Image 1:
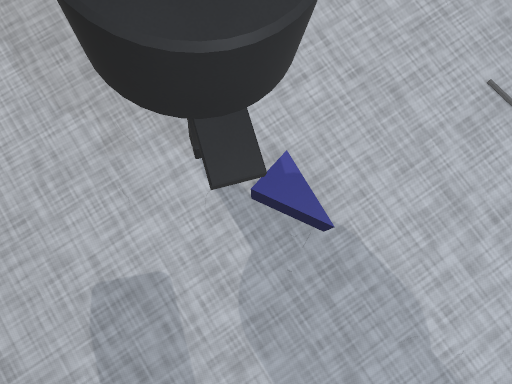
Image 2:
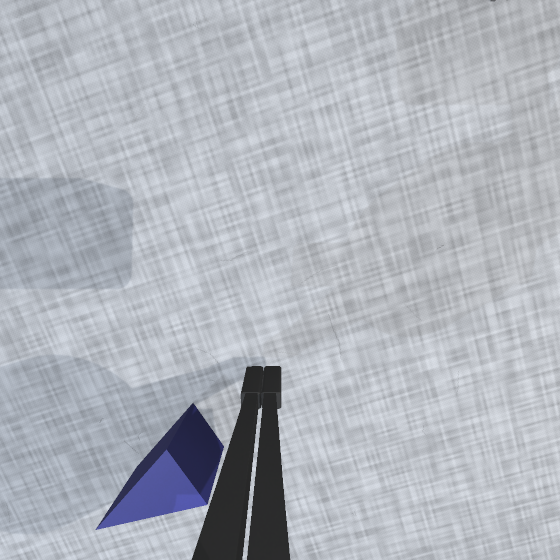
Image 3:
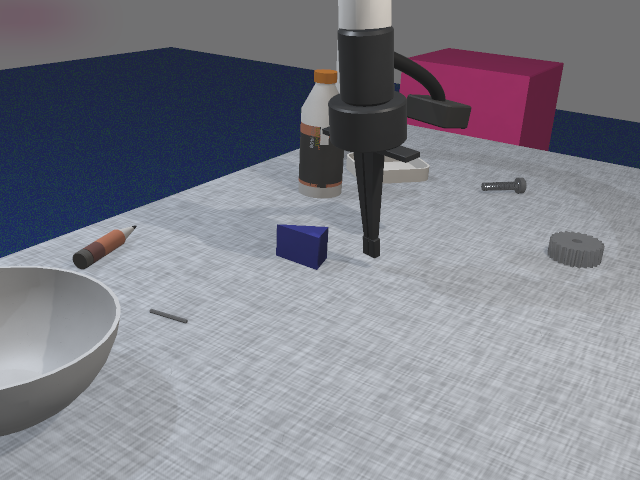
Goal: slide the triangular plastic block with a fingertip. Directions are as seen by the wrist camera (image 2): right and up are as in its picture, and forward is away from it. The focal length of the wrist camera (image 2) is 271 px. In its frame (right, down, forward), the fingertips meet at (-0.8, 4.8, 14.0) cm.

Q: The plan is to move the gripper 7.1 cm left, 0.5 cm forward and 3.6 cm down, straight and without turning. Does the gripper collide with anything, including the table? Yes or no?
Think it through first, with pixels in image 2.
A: Path of the gripper's tip: (263, 373) to (131, 437)
Height above the table: 1.4 cm to 1.4 cm
After 4.0 cm, a finger hits the triangular plastic block at (169, 445).
Answer: Yes

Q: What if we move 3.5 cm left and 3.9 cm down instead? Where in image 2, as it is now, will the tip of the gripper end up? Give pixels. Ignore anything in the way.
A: (196, 448)

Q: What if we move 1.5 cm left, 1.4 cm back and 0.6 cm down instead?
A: (230, 395)

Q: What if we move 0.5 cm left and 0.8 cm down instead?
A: (253, 388)
